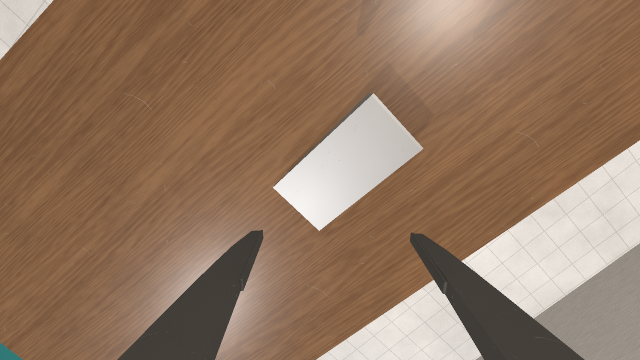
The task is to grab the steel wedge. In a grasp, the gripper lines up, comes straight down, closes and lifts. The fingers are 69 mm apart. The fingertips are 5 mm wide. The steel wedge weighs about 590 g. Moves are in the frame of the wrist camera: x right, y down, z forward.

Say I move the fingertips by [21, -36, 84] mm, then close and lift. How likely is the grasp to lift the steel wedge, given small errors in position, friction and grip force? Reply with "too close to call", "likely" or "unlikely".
unlikely
